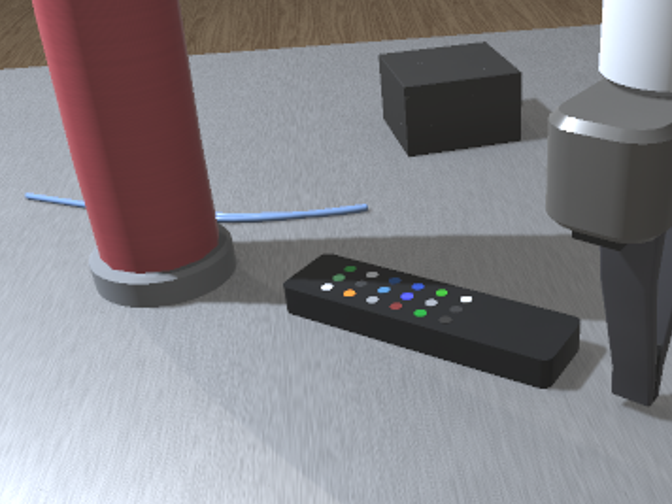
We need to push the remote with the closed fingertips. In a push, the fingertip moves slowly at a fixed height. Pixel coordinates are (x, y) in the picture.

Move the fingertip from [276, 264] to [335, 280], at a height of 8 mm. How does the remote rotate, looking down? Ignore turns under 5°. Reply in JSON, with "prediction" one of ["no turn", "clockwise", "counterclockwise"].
{"prediction": "no turn"}
